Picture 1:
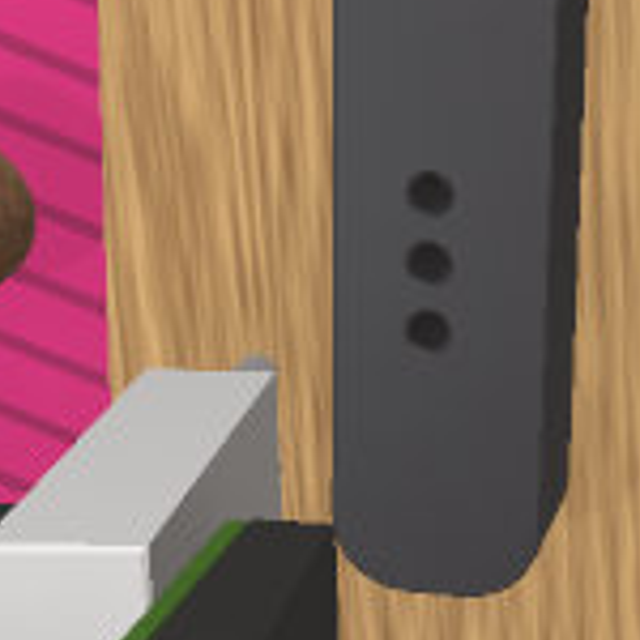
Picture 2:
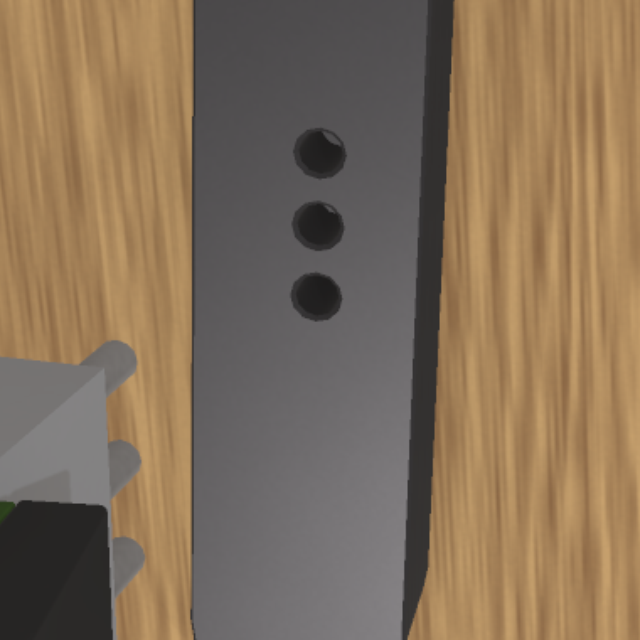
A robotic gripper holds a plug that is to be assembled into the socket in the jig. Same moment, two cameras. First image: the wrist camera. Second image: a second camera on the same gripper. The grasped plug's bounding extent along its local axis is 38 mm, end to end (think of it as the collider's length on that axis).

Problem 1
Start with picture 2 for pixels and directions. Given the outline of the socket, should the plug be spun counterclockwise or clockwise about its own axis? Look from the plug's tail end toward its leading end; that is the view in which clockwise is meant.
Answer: clockwise
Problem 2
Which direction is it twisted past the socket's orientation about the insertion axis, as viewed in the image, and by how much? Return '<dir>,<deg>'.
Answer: counterclockwise,2
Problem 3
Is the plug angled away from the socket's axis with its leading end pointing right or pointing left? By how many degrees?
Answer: right, 6°
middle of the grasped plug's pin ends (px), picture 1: (261, 468)
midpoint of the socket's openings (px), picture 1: (428, 264)
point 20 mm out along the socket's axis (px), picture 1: (371, 322)
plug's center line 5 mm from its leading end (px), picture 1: (243, 496)
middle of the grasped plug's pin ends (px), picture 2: (121, 459)
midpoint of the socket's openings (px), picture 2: (318, 226)
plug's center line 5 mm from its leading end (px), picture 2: (91, 489)
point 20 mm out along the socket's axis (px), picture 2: (270, 294)
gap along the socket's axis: 54.8 mm
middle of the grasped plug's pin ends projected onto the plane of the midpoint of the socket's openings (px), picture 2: (294, 224)
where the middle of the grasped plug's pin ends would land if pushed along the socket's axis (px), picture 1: (451, 266)
